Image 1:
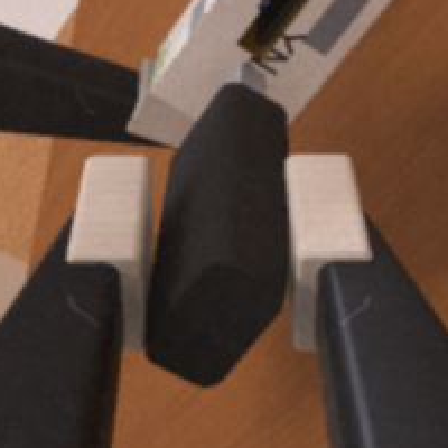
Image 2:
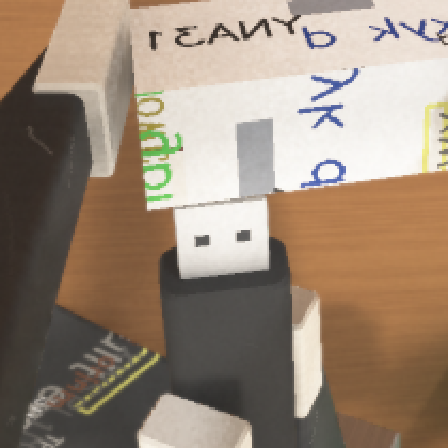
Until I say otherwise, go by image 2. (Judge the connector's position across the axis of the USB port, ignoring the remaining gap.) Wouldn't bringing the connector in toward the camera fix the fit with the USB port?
No
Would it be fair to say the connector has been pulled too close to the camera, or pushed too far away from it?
pulled
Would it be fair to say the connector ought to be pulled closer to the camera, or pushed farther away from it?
pushed
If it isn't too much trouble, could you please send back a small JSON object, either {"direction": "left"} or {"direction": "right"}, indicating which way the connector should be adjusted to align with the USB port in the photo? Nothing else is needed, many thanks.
{"direction": "right"}
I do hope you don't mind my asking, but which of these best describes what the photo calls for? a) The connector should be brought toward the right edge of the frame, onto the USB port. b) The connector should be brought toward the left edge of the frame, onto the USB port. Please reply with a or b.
a
